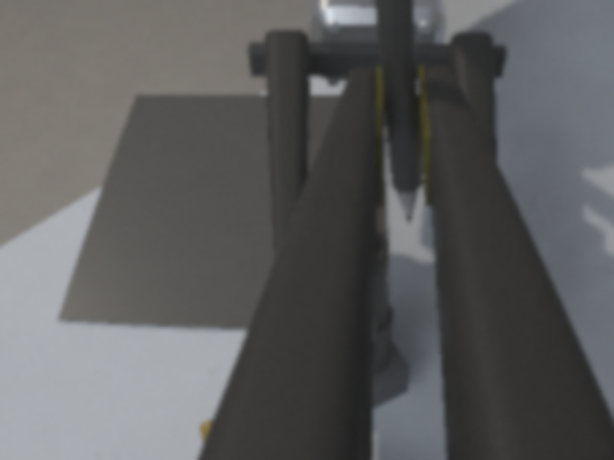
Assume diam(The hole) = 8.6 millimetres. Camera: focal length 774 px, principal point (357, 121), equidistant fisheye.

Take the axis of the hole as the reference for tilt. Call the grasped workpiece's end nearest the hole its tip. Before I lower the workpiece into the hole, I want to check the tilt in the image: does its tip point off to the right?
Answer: Yes

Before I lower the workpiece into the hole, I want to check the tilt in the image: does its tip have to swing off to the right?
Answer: No

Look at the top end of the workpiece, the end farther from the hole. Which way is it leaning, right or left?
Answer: Left

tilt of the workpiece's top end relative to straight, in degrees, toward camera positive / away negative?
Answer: +4°

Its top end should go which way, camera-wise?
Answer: Away from the camera.

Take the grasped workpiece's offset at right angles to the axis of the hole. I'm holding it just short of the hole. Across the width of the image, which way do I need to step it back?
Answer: To the left.

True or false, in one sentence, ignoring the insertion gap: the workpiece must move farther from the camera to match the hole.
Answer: True, it must move farther from the camera.
